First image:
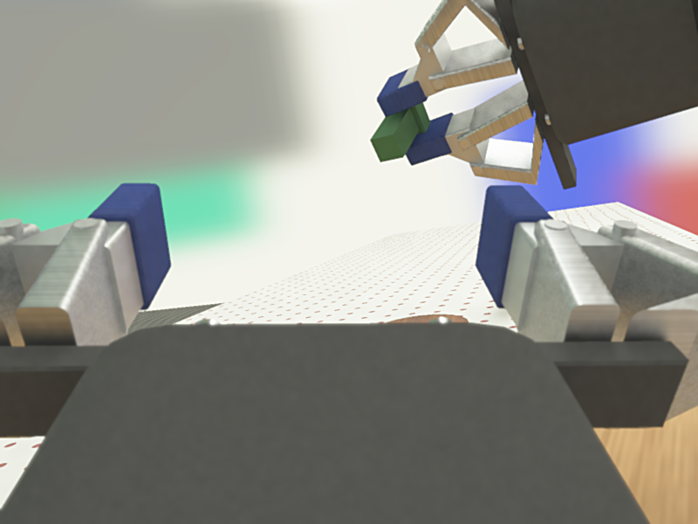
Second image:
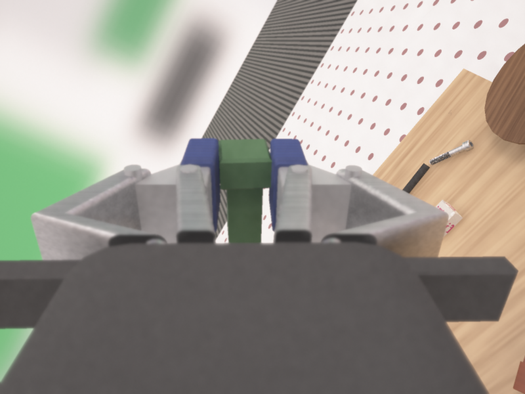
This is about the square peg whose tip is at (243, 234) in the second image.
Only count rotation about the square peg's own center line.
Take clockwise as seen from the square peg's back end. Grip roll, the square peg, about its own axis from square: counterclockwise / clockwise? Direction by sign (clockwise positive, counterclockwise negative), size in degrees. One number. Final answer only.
-4.6
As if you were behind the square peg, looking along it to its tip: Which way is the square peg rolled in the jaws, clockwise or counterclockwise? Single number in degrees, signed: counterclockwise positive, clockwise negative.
4.6
